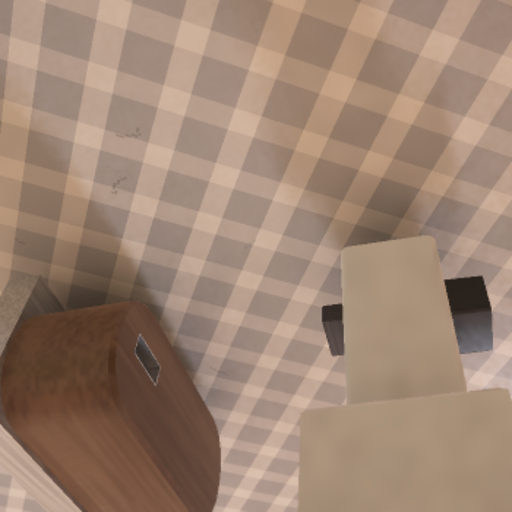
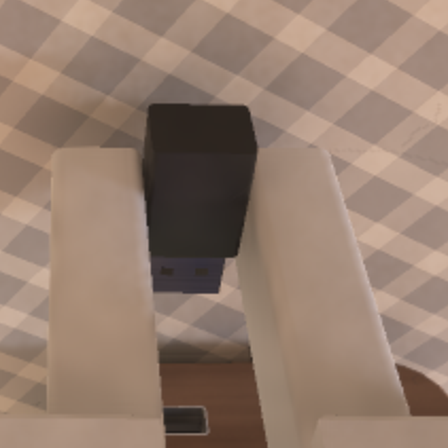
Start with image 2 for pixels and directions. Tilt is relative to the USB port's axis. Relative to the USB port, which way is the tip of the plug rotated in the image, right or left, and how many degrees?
Left, 2.3 degrees
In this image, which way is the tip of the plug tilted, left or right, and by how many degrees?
Left, 2.3 degrees
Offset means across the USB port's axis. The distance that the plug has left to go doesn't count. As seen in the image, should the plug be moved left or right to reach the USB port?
Right
